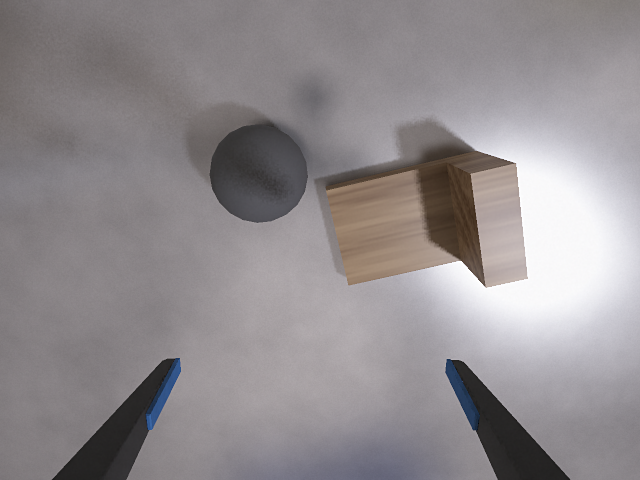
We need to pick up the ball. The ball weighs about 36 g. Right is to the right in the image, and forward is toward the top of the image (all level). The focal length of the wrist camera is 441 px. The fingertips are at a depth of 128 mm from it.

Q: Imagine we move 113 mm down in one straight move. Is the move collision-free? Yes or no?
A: Yes
